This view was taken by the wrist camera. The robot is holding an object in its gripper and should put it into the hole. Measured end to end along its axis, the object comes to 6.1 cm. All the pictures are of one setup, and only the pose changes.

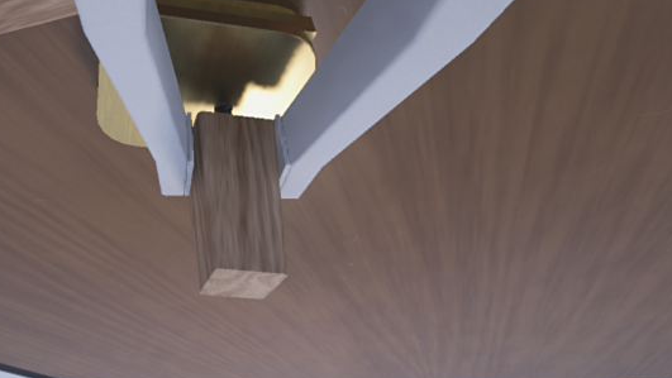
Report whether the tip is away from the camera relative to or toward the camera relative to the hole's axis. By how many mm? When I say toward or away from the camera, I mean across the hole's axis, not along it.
0.0 mm

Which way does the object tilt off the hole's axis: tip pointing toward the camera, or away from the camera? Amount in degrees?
0°
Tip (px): (223, 109)

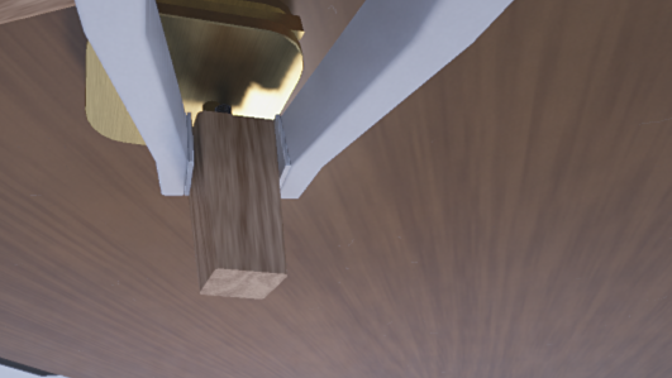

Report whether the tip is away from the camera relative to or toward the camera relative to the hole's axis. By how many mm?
Away, 1.2 mm
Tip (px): (223, 109)

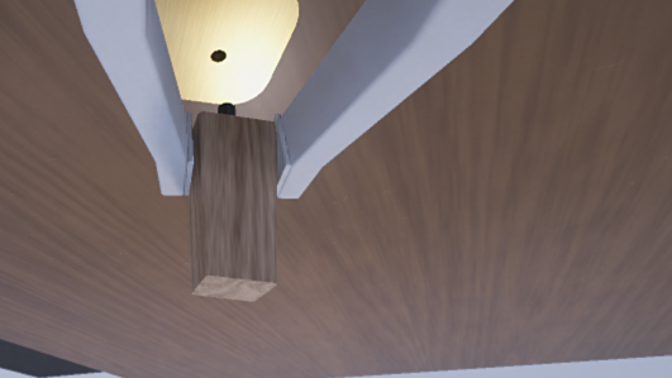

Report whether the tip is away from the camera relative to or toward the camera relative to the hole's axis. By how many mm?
Toward, 2.4 mm

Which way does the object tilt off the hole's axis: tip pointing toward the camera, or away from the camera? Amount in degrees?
Toward, 4°
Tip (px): (226, 107)

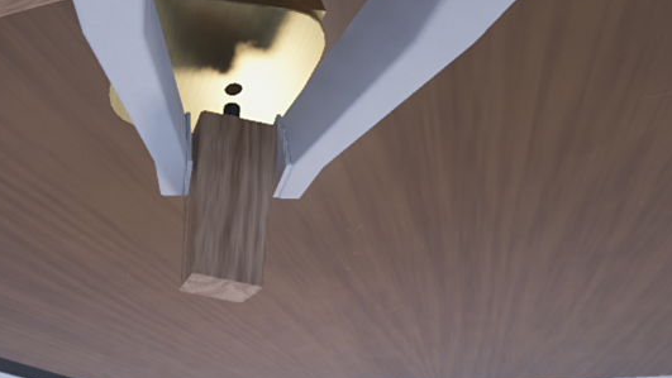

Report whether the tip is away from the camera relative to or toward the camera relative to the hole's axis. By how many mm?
Toward, 0.5 mm

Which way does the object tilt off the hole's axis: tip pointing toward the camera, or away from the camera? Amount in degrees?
Toward, 4°
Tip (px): (232, 107)

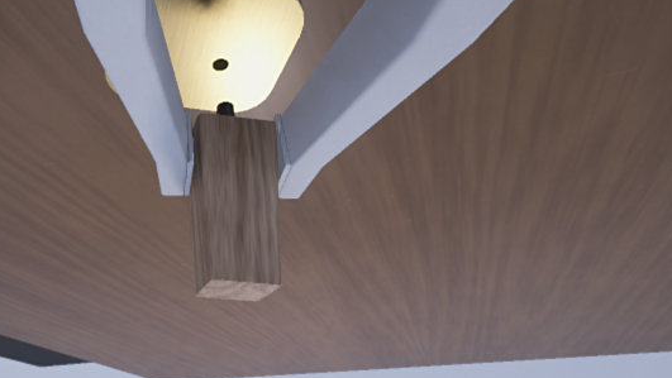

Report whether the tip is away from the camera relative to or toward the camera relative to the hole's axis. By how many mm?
Toward, 2.5 mm

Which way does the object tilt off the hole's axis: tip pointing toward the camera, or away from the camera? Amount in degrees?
Toward, 4°
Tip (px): (225, 106)

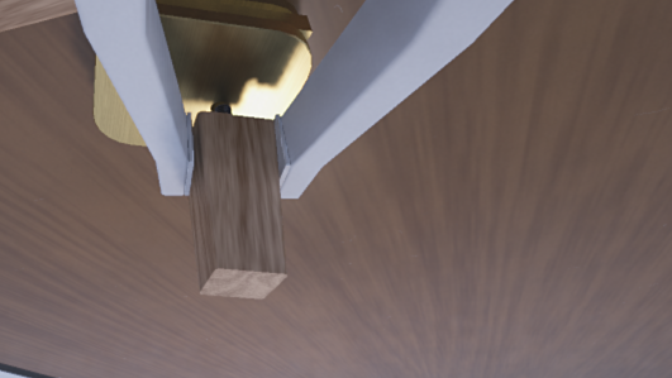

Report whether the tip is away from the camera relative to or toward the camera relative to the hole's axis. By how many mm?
Away, 0.3 mm

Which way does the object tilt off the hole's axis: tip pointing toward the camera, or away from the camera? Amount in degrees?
0°
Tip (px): (223, 109)

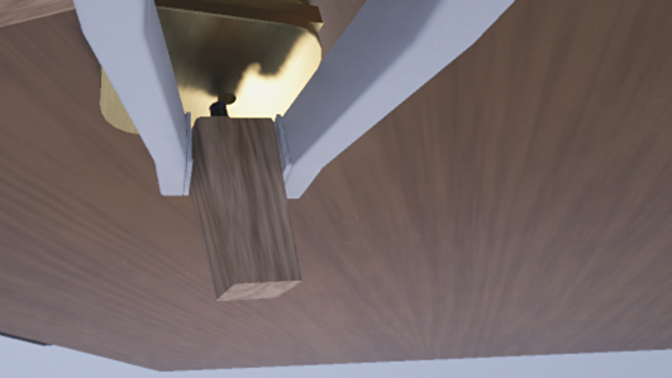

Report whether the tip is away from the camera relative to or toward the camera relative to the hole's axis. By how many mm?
Toward, 0.7 mm

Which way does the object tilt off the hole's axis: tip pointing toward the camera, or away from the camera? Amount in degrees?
Toward, 4°
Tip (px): (217, 106)

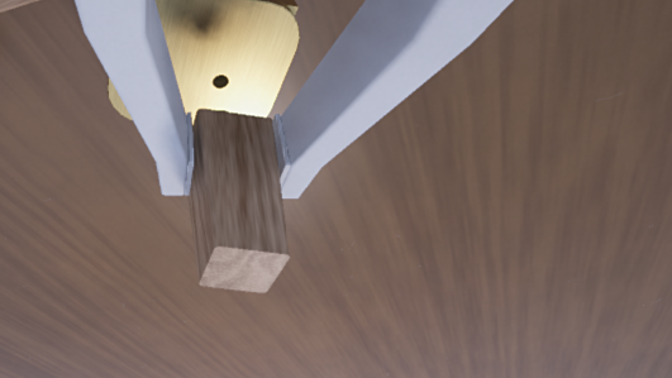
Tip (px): (222, 116)
